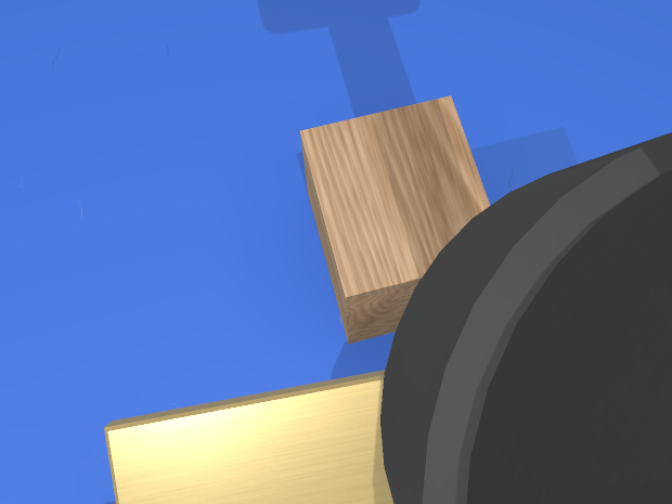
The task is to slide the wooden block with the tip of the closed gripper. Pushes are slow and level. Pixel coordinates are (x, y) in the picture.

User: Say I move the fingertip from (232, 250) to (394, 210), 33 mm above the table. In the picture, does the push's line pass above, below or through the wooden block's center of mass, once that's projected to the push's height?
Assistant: Through it

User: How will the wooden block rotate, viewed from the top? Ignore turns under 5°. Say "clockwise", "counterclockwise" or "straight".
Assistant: straight
